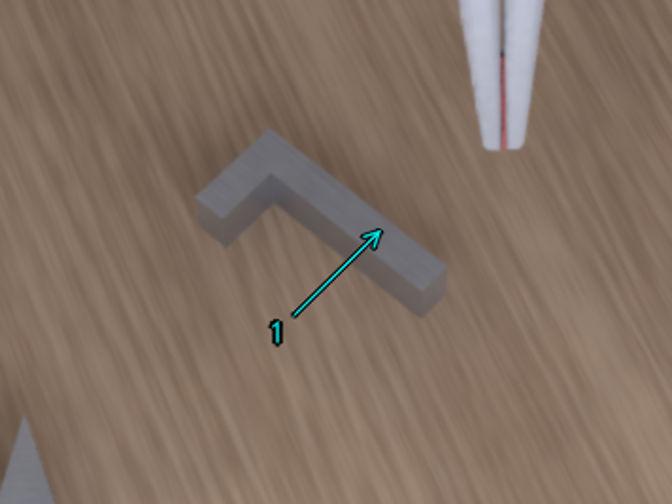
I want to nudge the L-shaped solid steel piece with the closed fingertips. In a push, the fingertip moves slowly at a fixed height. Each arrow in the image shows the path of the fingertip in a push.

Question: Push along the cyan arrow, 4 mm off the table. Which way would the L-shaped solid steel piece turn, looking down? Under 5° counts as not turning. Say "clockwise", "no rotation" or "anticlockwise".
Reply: anticlockwise
